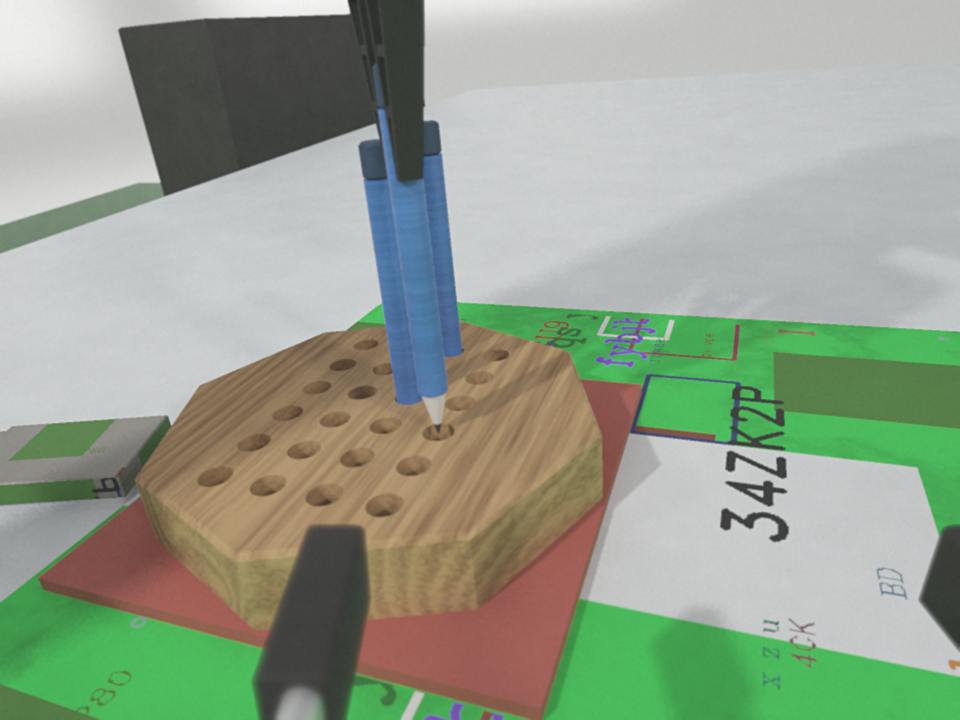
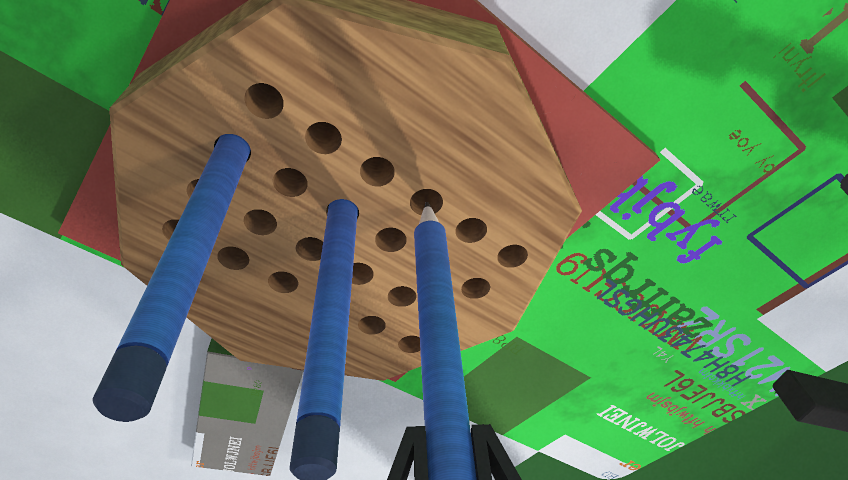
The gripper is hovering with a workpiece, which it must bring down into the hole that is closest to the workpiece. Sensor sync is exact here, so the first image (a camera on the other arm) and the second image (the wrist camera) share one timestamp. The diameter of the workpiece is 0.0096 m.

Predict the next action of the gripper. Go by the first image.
It's lined up and straight, so push it straight in.
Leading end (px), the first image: [438, 432]
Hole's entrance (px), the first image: [438, 432]
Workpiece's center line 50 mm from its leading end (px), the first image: [419, 287]
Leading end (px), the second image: [427, 202]
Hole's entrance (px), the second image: [426, 202]
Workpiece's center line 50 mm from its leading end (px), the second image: [437, 317]
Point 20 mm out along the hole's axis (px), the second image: [429, 241]
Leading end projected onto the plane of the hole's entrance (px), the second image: [427, 202]
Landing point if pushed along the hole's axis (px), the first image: [438, 432]
